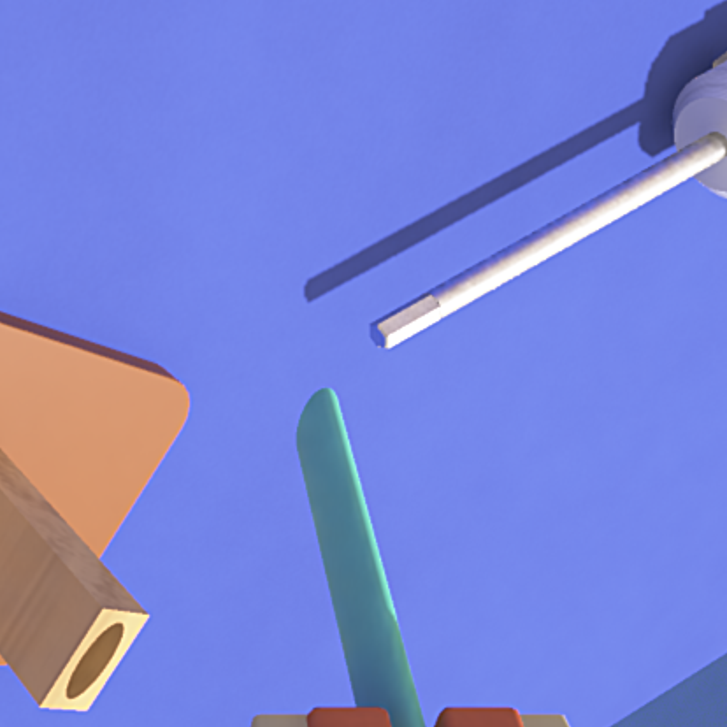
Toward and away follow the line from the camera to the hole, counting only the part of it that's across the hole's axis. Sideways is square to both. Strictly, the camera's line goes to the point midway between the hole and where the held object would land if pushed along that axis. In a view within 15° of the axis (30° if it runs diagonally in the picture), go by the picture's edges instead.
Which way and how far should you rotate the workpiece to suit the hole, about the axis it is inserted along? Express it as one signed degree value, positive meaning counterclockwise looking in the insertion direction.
-35°
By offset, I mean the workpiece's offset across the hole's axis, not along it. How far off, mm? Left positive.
-35 mm
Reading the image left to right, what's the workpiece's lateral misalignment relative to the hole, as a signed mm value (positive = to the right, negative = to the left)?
+35 mm
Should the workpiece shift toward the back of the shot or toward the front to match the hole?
Toward the back
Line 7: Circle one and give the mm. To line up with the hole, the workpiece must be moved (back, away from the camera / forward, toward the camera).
Back, away from the camera, 11 mm
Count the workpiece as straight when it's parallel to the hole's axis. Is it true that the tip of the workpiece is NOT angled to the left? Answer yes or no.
yes
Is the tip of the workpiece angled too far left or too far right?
Too far right
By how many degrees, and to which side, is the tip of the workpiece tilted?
27° to the right
